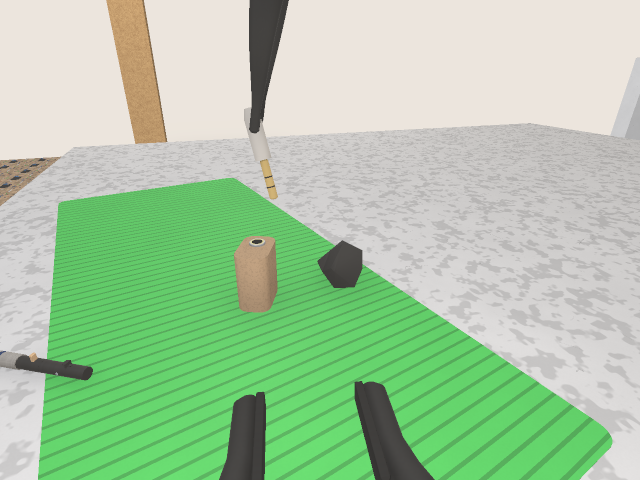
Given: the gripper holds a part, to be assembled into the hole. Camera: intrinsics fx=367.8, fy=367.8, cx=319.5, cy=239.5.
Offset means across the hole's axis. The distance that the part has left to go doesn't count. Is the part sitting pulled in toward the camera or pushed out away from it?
Pushed out away from the camera, 51 mm.
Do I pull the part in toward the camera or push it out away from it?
Pull it in toward the camera, 51 mm.
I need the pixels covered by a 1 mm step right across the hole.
1.6
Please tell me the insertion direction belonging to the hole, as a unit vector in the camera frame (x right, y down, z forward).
[-0.01, 0.91, 0.42]
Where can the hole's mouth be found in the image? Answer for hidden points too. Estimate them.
(257, 241)
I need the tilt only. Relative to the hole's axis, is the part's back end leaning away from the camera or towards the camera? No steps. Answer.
away
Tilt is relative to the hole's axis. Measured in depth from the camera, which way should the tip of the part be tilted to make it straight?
Away from the camera
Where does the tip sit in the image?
(274, 198)
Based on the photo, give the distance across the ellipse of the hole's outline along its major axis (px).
11
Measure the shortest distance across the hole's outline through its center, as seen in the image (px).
5
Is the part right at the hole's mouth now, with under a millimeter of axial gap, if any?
no
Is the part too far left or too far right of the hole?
right
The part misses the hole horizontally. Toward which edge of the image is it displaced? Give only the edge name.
right
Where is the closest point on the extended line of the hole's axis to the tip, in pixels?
(256, 225)
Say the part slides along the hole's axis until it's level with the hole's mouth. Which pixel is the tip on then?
(274, 212)
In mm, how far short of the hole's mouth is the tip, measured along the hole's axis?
11 mm
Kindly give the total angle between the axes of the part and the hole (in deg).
17
